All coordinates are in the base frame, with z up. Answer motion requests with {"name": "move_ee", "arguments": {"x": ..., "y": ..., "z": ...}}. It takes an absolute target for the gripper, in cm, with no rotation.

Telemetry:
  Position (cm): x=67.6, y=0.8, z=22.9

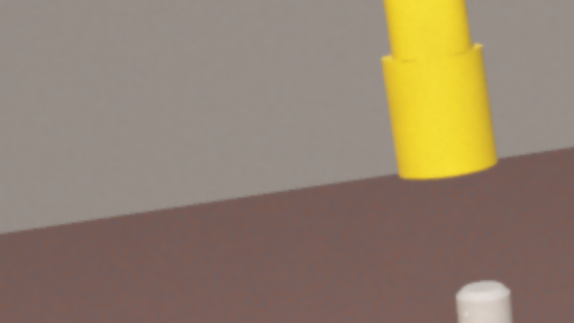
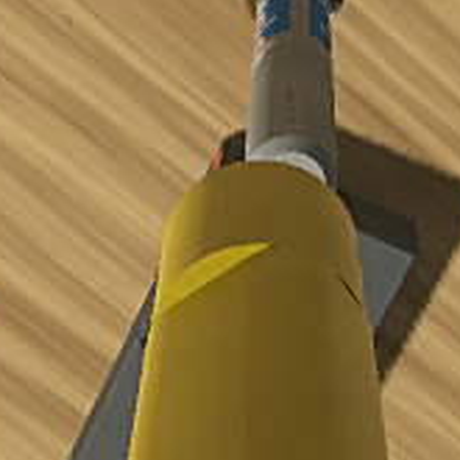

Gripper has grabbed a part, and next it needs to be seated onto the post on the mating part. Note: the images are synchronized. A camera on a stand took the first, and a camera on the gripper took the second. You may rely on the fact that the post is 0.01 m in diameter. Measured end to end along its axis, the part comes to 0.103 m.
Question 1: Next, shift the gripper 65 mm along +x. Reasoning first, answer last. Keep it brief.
Now at x=67.6, y=0.8, z=22.9
Move by x=6.5, y=0.0, z=0.0
x: 67.6 + 6.5 = 74.1
y: 0.8 + 0.0 = 0.8
z: 22.9 + 0.0 = 22.9
So: {"name": "move_ee", "arguments": {"x": 74.1, "y": 0.8, "z": 22.9}}
